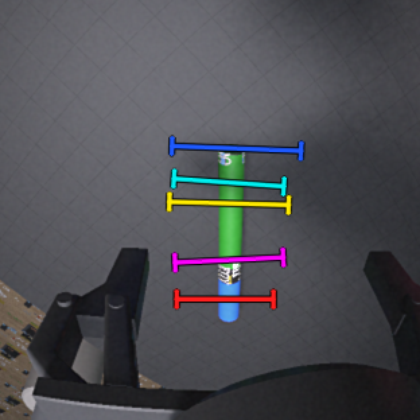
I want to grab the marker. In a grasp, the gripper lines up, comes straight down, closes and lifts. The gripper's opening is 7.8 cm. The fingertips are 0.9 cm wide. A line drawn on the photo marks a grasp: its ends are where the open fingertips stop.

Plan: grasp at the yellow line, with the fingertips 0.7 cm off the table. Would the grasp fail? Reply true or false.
false
